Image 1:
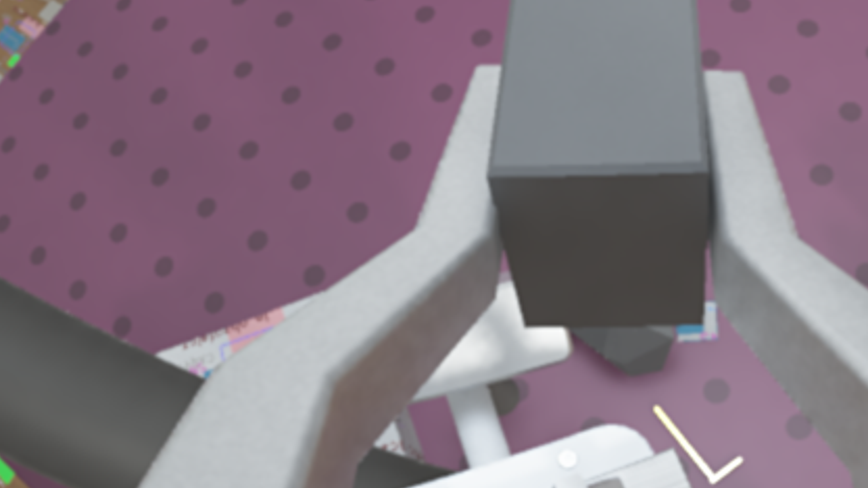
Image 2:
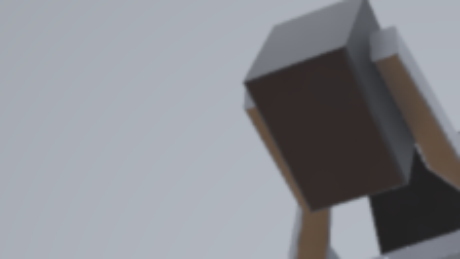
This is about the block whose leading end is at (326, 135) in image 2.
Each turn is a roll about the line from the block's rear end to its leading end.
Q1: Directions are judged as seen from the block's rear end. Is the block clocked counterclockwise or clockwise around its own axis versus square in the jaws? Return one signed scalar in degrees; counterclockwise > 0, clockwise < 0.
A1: 0.0
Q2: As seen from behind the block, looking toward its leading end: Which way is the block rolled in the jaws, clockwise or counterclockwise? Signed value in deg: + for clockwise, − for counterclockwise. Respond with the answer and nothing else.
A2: 0.0
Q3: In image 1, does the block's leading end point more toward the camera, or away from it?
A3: away
